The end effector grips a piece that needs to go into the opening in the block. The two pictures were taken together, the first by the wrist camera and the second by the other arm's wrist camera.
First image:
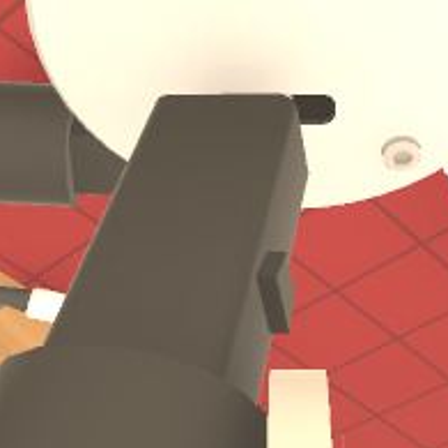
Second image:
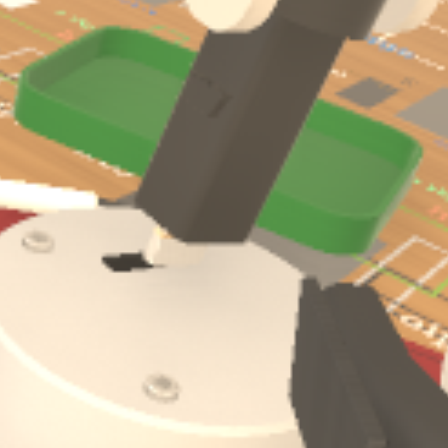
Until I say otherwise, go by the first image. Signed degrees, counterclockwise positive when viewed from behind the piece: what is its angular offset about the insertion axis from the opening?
+7
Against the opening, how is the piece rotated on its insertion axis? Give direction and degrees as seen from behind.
Anticlockwise 7°
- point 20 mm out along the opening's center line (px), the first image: (278, 216)
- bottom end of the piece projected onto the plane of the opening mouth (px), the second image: (169, 267)
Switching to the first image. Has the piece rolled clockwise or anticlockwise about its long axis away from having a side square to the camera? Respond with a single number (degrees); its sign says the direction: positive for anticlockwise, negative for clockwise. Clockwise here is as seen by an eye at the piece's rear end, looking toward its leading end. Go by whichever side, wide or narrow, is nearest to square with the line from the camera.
25
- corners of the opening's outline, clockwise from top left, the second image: (100, 257), (169, 250), (182, 263), (112, 271)
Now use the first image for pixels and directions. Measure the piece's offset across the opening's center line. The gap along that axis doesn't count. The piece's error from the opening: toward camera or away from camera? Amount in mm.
Toward camera, 3 mm.
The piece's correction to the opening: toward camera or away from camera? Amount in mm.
Away from camera, 3 mm.
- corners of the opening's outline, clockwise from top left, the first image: (223, 98), (332, 96), (332, 121), (225, 124)
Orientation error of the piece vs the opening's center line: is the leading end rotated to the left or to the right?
right
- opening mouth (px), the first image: (278, 110)
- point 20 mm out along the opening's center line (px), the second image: (168, 161)
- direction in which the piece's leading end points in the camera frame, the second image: [-0.37, 0.81, 0.45]
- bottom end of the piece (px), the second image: (171, 261)
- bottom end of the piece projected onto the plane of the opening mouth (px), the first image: (246, 94)
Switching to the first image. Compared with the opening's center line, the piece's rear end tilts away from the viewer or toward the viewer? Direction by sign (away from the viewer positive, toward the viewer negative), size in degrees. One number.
0
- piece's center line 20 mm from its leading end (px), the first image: (210, 205)
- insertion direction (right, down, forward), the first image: [-0.01, -0.63, 0.77]
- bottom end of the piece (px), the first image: (246, 100)
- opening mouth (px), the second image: (141, 260)
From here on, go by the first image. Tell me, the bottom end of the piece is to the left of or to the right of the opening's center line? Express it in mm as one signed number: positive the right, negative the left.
-4
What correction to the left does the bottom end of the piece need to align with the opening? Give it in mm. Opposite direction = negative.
-4
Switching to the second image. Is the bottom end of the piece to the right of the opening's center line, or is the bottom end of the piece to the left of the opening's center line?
right
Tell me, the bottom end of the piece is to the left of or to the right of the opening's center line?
right
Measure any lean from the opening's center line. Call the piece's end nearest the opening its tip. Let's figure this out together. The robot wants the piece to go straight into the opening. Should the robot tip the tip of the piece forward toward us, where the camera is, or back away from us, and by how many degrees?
Back away from us, 6 degrees.
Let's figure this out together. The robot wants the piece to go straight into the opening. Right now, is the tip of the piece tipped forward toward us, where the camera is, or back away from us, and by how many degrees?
Forward toward us, 6 degrees.
